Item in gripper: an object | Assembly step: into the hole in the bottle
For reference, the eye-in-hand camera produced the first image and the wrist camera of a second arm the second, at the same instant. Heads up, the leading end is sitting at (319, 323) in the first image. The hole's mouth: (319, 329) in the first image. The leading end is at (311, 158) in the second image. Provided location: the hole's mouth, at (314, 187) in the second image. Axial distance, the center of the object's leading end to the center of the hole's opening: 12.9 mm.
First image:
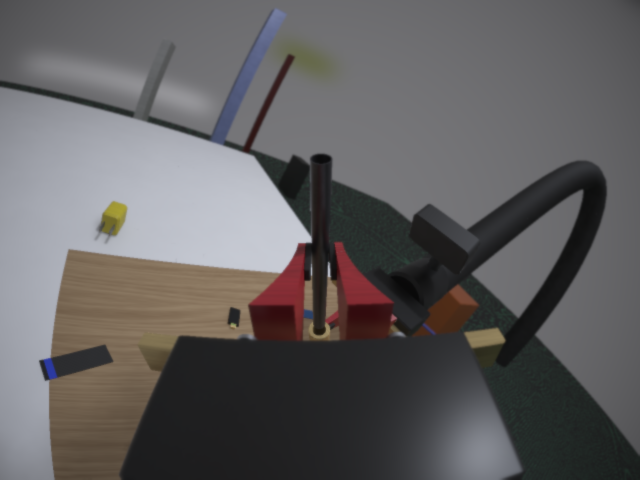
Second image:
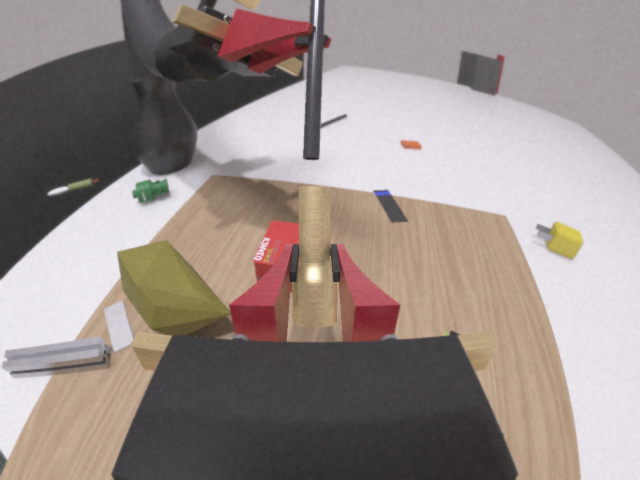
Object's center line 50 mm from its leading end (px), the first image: (319, 270)
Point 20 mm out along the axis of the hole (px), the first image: (318, 315)
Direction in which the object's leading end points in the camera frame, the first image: [0.00, 0.69, 0.72]
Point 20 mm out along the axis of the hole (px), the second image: (314, 142)
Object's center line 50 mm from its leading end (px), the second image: (315, 57)
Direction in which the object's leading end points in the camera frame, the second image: [-0.03, 0.99, 0.10]
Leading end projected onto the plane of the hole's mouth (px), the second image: (311, 188)
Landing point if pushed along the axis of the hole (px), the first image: (319, 332)
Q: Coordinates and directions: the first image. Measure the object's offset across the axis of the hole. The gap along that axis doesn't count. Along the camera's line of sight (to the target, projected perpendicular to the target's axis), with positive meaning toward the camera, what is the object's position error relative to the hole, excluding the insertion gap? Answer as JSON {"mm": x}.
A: {"mm": 2}
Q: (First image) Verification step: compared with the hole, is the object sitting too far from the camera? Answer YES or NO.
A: NO
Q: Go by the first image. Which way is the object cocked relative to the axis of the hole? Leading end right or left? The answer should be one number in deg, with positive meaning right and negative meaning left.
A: -1
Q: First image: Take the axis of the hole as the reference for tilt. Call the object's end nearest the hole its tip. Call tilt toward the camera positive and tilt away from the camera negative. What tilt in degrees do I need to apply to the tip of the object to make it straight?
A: -3°
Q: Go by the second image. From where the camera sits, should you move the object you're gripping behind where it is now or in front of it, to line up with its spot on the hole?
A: In front
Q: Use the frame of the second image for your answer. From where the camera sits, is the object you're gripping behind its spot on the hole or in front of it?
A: Behind
